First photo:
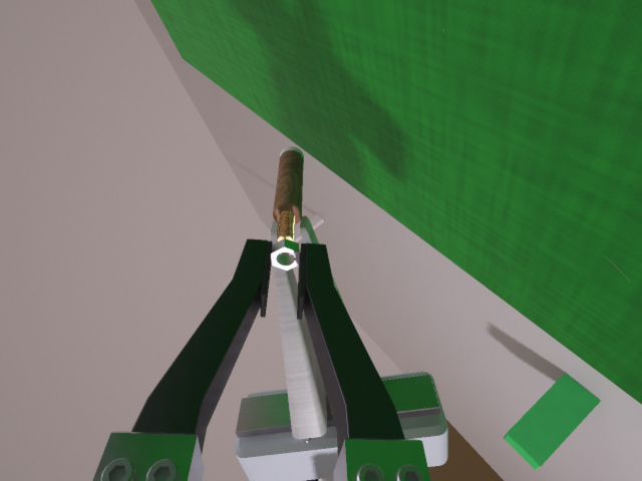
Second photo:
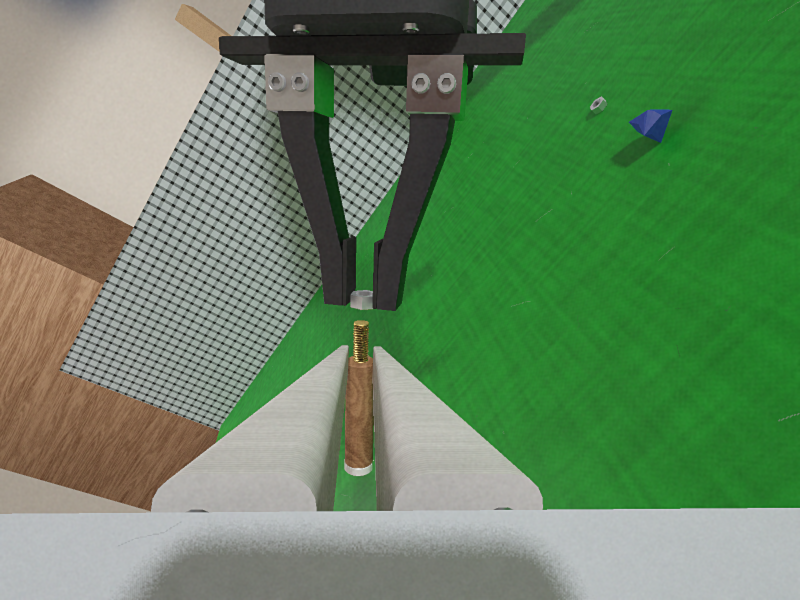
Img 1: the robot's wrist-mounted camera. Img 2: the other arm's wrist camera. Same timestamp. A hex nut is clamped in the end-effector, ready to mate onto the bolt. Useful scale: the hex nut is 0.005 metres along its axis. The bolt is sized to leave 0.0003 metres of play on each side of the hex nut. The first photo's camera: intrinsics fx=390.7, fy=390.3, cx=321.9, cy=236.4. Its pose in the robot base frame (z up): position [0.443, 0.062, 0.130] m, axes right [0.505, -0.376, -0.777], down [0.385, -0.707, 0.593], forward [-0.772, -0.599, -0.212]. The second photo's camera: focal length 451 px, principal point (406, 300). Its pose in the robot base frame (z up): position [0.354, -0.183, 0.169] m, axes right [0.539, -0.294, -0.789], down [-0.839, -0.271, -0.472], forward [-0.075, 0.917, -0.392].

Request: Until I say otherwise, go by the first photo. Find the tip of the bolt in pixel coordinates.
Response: (285, 241)
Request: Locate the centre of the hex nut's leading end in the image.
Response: (286, 249)
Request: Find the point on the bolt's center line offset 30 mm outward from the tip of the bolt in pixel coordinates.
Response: (280, 303)
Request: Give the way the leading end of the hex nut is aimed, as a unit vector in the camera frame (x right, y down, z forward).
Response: [-0.02, -0.64, 0.77]
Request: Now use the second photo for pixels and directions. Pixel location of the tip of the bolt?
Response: (361, 322)
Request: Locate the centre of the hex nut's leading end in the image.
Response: (364, 306)
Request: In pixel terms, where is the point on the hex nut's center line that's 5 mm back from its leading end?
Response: (364, 293)
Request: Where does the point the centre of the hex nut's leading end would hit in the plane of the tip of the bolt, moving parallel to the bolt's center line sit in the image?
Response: (363, 321)
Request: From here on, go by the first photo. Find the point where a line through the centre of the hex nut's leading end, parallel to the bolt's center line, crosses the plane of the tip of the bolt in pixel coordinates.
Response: (287, 238)
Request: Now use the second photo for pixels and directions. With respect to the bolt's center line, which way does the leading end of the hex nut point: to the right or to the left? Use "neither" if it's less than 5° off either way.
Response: neither
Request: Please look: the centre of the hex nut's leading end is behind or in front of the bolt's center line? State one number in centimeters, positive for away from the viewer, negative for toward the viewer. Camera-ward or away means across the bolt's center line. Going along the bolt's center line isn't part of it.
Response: +0.1
